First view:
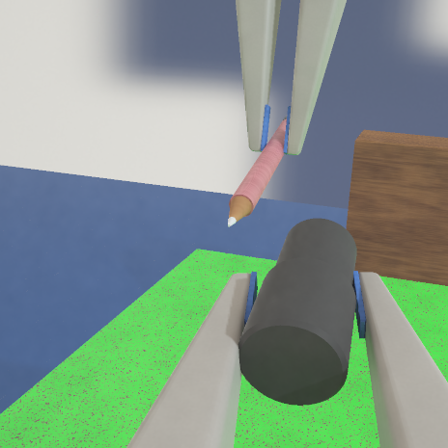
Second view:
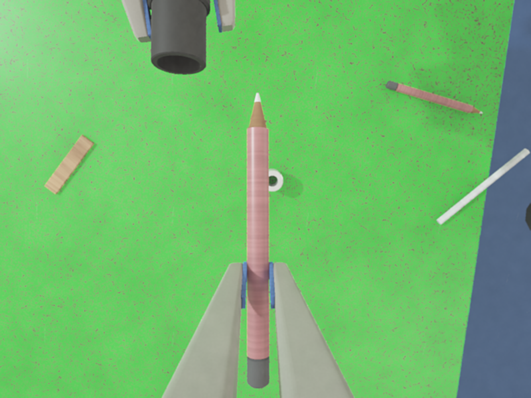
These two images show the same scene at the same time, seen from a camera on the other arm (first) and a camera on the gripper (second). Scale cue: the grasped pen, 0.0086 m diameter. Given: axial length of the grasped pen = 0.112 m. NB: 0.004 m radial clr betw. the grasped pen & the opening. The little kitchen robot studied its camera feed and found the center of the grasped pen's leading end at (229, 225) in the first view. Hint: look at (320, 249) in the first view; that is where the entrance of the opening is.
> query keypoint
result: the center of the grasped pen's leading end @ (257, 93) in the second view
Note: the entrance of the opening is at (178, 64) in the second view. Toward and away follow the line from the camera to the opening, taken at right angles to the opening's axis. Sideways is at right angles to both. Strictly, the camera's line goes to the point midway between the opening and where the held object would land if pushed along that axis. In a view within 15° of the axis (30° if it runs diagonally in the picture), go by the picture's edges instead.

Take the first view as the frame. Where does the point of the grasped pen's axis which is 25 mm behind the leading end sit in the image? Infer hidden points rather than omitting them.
(249, 192)
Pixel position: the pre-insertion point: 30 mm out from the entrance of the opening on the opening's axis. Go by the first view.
(332, 202)
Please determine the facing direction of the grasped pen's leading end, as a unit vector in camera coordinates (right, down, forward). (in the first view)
[-0.18, 0.41, -0.89]
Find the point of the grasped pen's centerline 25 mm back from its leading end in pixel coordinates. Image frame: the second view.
(257, 156)
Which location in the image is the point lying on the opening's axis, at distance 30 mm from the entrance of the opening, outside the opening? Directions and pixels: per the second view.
(178, 141)
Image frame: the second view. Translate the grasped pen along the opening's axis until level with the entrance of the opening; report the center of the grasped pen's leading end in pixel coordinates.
(257, 67)
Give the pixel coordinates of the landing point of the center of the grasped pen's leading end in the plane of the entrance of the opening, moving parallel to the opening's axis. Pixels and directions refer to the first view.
(218, 242)
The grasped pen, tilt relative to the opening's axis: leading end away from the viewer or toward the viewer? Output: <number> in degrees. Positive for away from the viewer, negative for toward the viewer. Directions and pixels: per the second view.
-1
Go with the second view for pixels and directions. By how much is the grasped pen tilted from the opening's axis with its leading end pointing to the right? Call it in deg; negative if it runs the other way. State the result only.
0
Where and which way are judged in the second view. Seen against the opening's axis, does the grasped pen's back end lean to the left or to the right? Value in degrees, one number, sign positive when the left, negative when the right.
0
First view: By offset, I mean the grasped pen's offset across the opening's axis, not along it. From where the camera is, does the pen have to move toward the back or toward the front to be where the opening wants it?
front
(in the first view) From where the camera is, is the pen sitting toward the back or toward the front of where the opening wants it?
back
